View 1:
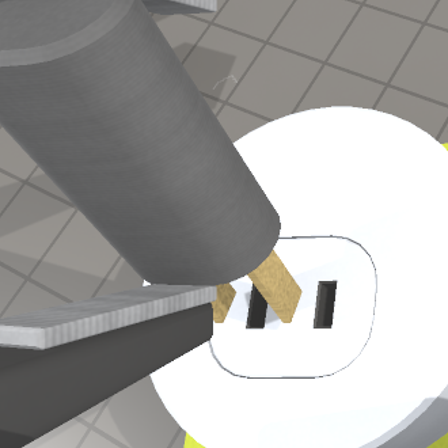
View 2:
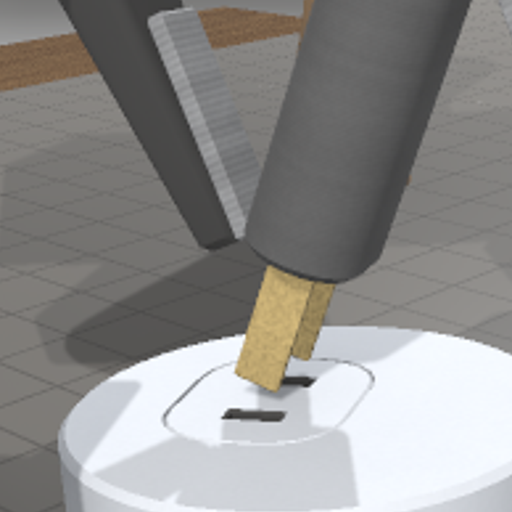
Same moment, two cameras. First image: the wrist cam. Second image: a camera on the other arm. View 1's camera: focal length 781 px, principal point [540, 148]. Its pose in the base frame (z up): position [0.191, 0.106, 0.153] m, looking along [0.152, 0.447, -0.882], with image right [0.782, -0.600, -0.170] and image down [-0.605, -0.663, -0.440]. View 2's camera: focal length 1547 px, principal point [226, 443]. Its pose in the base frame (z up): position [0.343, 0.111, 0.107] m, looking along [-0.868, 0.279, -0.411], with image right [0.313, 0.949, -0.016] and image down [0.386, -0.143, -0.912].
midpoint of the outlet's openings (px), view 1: [291, 304]
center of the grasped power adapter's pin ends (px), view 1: [260, 308]
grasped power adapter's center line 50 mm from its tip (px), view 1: [97, 98]
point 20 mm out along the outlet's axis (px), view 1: [231, 279]
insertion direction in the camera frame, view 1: [0.17, 0.38, 0.91]
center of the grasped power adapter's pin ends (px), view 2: [272, 367]
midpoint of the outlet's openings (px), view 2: [270, 397]
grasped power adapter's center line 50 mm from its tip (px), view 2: [390, 12]
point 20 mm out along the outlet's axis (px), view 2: [259, 253]
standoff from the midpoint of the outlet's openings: 3 mm
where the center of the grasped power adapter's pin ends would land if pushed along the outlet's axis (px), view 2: [274, 385]
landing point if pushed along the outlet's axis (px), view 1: [267, 311]
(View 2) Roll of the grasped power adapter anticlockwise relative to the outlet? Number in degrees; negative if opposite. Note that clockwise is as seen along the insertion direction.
-1.1
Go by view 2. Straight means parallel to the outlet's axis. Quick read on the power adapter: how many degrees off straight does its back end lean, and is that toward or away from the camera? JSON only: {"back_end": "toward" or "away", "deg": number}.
{"back_end": "toward", "deg": 7.2}
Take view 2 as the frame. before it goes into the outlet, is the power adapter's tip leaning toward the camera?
no
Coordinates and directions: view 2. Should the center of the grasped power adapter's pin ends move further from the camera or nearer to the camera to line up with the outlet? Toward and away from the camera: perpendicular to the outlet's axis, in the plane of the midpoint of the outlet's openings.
nearer
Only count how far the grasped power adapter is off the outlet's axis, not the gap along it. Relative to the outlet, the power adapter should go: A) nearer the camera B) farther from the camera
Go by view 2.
A
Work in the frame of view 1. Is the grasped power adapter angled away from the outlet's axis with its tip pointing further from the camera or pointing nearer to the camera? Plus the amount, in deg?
nearer, 8.6°
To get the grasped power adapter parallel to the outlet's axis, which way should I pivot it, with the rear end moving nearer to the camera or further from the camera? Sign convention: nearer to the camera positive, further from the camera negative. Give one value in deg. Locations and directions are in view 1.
8.6
